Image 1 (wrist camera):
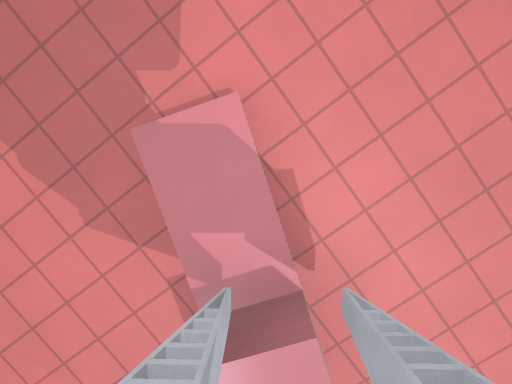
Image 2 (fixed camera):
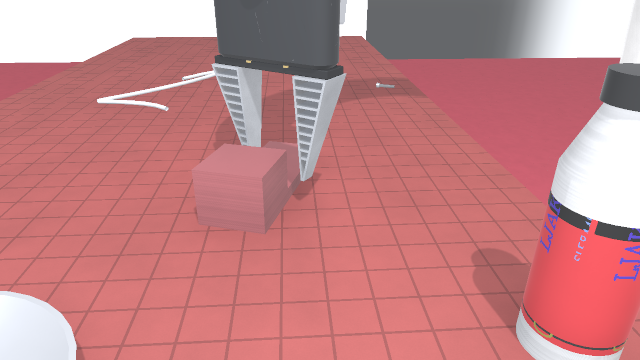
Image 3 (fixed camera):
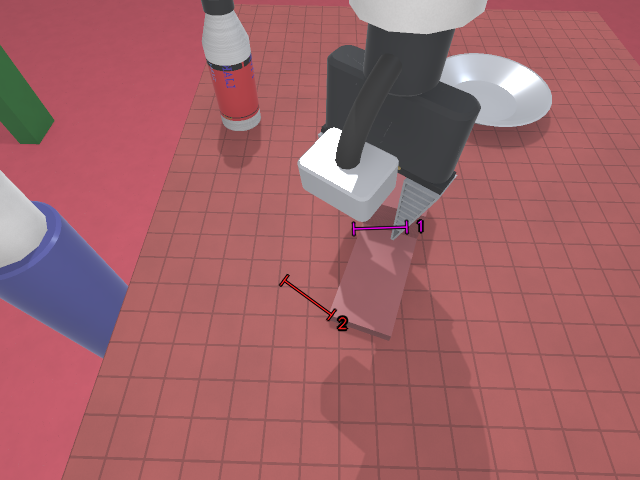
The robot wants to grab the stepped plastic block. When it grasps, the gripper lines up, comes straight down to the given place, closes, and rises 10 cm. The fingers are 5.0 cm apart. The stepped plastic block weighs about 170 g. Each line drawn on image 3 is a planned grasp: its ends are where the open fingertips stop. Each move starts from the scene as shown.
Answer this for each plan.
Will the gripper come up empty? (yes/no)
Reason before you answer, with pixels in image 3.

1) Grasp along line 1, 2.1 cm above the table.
Open fingertips: (353, 228) and (406, 227)
Way in: a finger hits the stepped plastic block at (414, 205).
Answer: yes

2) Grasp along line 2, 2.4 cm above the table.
Open fingertips: (284, 280) and (331, 314)
Way in: clear.
Between the pads: nothing. They close 1.3 cm short of it.
Answer: yes
